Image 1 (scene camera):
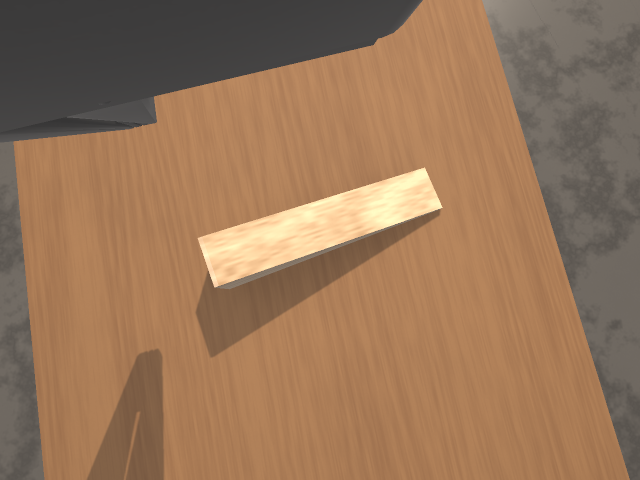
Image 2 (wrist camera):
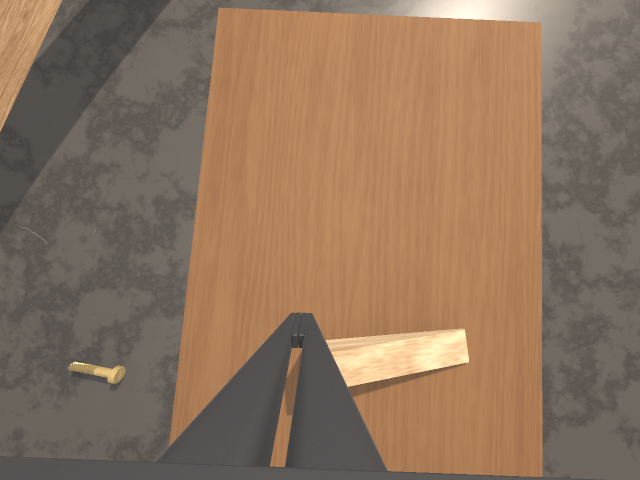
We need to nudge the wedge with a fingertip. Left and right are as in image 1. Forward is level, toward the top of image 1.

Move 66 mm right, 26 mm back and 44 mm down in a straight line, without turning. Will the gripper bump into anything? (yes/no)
no
